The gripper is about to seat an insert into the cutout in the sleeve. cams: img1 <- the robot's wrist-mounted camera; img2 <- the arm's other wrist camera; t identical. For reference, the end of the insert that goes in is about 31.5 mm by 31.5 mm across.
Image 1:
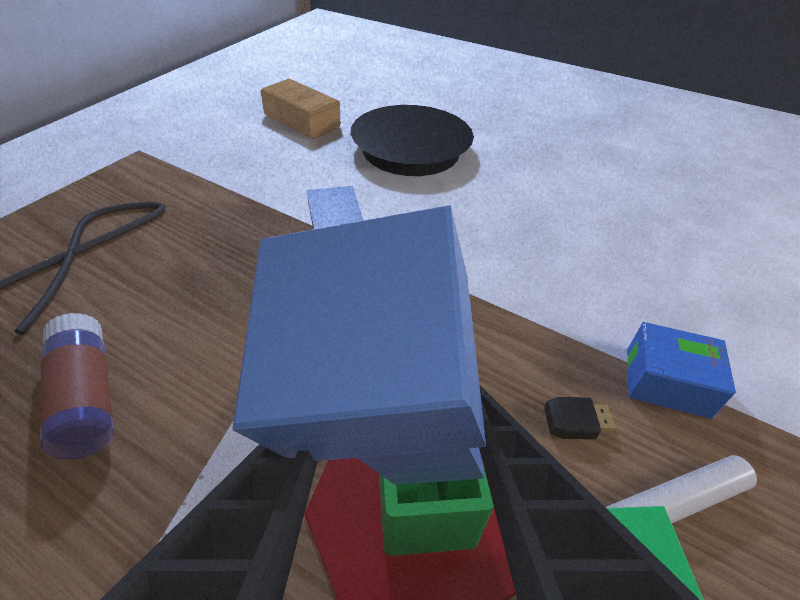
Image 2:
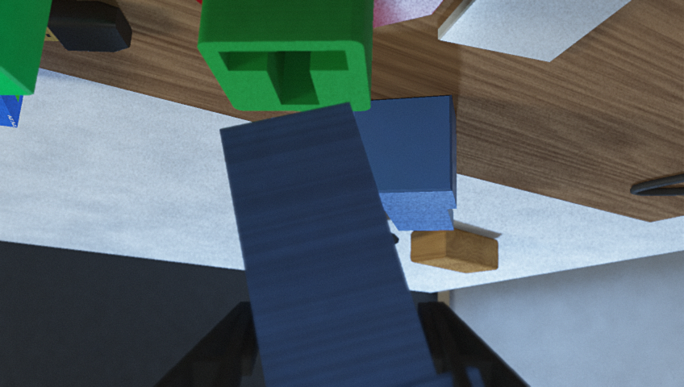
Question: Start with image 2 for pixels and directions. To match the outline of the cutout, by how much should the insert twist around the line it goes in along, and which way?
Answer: Anticlockwise, 5.2°.
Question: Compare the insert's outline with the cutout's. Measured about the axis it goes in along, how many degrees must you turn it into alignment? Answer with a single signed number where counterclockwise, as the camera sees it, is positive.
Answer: +5.2 degrees
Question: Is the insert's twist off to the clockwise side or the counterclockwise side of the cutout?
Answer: clockwise
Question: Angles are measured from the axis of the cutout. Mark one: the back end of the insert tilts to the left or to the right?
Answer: right
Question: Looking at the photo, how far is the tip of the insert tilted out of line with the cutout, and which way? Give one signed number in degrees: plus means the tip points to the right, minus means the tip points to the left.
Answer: -14.4°
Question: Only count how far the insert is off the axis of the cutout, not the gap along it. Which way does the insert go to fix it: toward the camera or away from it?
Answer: Away from the camera, 1.1 mm.
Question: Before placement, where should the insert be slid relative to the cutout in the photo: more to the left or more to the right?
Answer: It should be slid more to the left.
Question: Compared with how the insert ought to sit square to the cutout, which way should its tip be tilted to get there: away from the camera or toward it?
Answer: Toward it
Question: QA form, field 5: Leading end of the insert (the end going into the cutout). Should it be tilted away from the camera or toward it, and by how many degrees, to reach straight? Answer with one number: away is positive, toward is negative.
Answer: -16.1°
